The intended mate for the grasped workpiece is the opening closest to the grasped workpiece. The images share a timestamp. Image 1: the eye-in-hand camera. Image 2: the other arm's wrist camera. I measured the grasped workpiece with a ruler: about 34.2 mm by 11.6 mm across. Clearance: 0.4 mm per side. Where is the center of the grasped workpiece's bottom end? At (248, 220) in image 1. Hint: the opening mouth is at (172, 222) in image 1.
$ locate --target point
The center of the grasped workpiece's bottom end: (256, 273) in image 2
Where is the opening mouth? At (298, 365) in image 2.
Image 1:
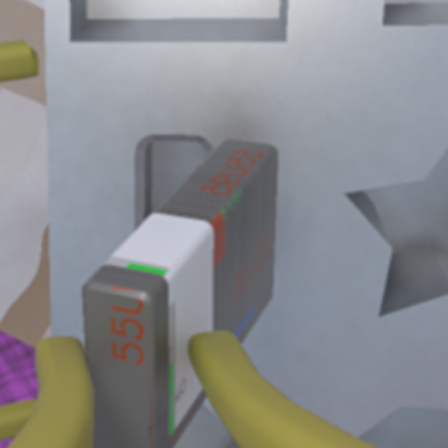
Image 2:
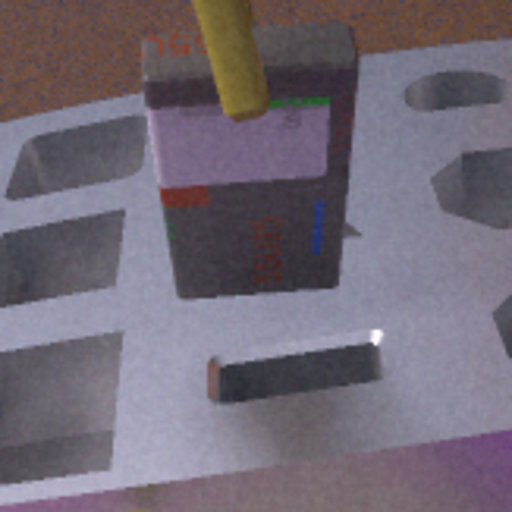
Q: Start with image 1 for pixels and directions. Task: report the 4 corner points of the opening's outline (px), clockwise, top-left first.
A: (144, 143), (204, 144), (199, 299), (142, 296)
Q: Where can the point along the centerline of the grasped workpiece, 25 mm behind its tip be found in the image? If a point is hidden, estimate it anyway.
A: (203, 276)
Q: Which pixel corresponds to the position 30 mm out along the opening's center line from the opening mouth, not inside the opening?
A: (165, 275)
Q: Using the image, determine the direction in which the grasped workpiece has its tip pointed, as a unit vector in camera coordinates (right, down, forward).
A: [0.49, -0.41, 0.77]
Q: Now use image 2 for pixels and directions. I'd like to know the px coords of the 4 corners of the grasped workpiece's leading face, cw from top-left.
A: (179, 261), (330, 249), (336, 287), (180, 299)
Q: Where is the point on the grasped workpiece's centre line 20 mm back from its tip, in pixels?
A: (254, 214)
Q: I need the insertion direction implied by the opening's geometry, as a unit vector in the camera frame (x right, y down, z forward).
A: [0.15, 0.70, 0.70]
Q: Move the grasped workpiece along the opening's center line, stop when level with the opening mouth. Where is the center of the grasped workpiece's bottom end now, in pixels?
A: (266, 324)
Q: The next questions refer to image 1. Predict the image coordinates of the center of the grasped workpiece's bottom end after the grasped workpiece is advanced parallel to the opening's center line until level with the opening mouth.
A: (246, 198)
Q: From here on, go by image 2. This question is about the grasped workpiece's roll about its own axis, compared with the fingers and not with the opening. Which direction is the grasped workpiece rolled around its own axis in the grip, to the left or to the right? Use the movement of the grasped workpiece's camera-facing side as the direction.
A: right
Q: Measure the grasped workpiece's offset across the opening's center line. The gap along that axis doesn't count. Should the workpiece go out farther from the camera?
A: No
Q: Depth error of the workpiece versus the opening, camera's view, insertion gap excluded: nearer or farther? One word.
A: farther
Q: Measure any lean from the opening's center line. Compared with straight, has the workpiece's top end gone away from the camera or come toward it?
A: Toward
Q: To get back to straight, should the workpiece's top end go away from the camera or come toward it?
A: Away
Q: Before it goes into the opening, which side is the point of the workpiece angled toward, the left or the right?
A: It's angled toward the left.
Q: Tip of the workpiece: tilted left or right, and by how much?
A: Left by 6°
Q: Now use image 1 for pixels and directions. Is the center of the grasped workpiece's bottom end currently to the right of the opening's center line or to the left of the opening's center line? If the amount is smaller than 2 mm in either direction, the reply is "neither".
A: right
